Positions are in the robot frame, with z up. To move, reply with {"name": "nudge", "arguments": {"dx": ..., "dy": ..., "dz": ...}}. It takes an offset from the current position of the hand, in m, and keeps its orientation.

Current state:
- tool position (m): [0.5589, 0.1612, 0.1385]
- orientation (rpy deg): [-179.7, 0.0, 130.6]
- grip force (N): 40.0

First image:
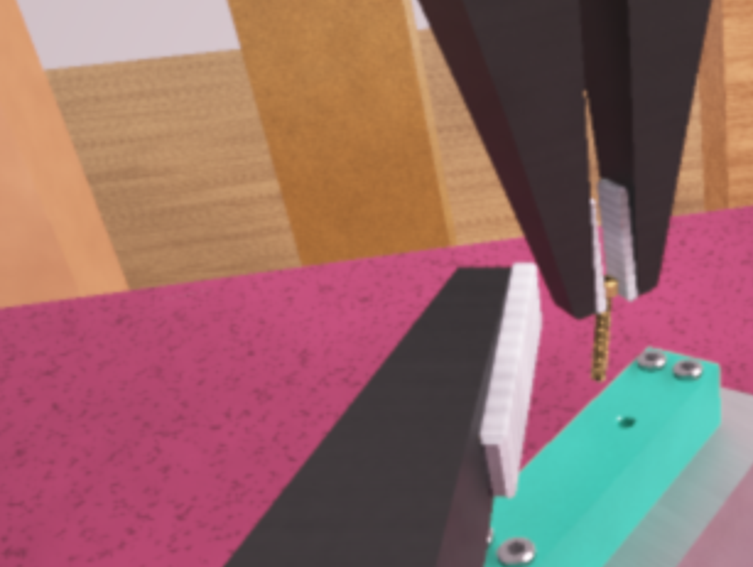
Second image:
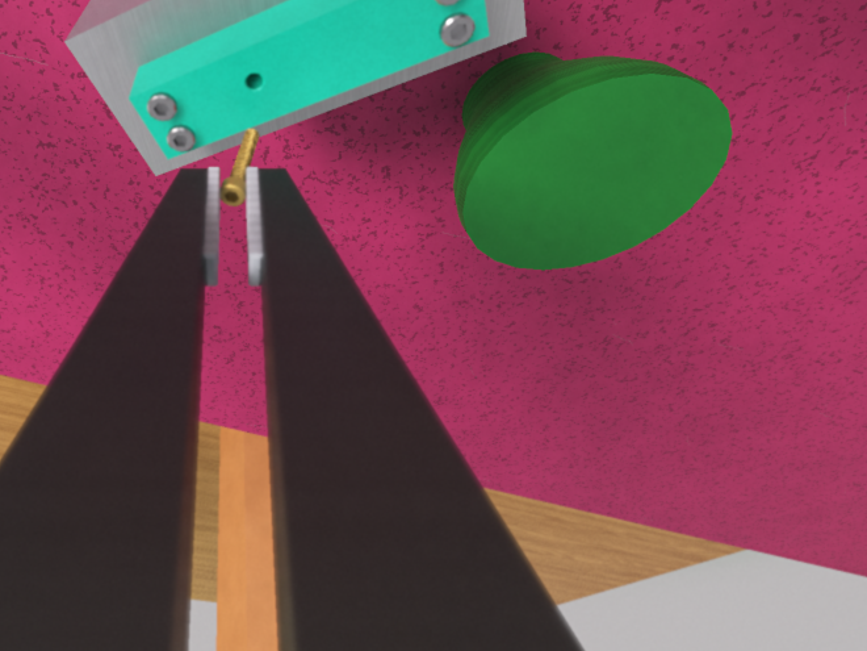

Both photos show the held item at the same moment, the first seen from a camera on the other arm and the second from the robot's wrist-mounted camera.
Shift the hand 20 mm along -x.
{"name": "nudge", "arguments": {"dx": -0.0200, "dy": 0.0000, "dz": 0.0000}}
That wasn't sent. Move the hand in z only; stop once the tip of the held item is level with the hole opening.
{"name": "nudge", "arguments": {"dx": 0.0000, "dy": 0.0000, "dz": -0.0051}}
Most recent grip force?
40.0 N
